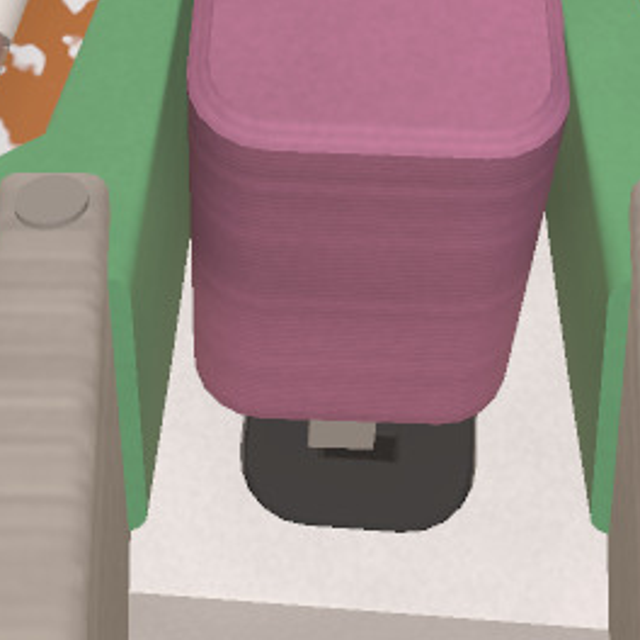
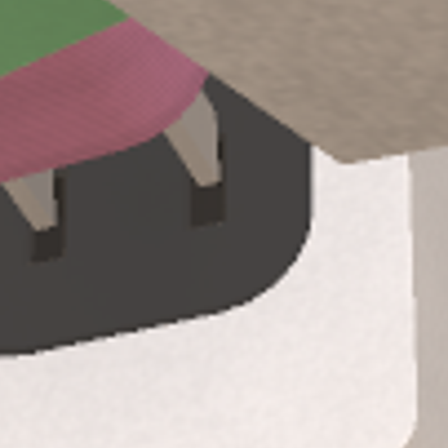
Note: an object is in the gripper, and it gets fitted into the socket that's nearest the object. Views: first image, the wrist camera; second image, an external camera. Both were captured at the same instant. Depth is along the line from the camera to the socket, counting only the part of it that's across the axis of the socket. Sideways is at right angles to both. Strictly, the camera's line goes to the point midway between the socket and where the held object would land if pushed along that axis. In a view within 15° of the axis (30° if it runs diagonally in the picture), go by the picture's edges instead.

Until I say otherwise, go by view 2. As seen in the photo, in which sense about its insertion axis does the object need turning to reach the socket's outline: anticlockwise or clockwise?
clockwise
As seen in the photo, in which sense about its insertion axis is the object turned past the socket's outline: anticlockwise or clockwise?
anticlockwise
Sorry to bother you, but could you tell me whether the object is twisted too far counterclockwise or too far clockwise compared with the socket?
Counterclockwise
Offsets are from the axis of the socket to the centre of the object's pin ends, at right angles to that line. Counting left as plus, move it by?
1.2 mm
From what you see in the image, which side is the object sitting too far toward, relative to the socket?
The right
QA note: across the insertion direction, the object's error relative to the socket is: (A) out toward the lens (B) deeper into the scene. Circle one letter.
A
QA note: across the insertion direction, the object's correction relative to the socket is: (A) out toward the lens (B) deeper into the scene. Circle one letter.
B
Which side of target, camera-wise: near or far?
Near.
